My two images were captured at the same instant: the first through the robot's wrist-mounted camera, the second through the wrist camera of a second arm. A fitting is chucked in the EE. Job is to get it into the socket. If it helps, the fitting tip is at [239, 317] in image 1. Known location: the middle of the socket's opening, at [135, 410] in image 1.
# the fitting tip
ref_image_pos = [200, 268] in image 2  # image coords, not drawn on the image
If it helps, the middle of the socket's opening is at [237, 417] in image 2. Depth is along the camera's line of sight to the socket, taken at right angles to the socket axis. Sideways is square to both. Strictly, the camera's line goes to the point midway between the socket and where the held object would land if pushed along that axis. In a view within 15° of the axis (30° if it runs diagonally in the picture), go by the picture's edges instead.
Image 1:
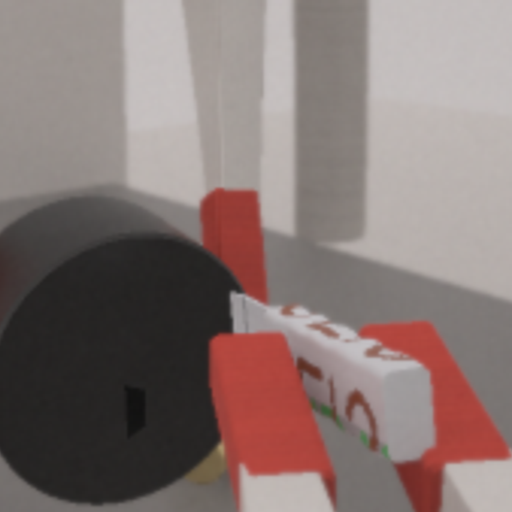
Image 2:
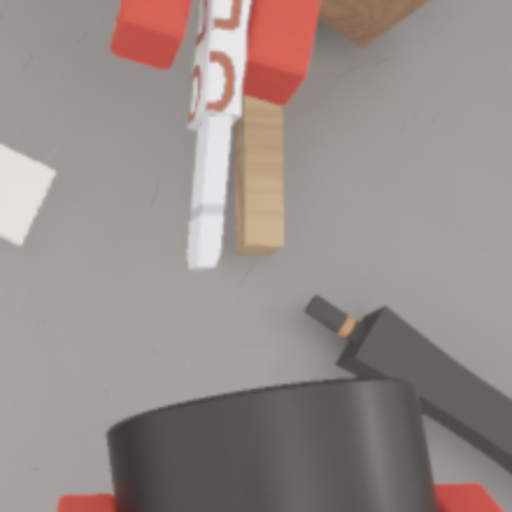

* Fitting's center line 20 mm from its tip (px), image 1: [295, 349]
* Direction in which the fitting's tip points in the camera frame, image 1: [-0.17, -0.13, 0.98]
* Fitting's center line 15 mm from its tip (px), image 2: [211, 141]
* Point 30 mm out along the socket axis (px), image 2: [205, 211]
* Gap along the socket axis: 15.9 mm
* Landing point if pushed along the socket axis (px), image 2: [220, 399]
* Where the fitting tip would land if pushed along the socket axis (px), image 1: [183, 275]
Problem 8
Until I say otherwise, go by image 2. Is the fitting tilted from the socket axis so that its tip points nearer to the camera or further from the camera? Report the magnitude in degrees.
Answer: 9 deg further
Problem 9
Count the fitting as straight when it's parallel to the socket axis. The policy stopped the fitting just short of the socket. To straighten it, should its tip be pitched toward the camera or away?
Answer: Its tip should be pitched toward the camera.
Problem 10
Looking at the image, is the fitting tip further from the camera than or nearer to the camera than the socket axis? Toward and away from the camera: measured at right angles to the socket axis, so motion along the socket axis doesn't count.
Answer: Nearer
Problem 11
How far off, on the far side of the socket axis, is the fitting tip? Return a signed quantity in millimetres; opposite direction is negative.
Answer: -20.0
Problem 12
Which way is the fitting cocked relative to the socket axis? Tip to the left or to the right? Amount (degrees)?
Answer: 13 deg left
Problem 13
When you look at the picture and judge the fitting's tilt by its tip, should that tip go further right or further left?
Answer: The tip should go further right.
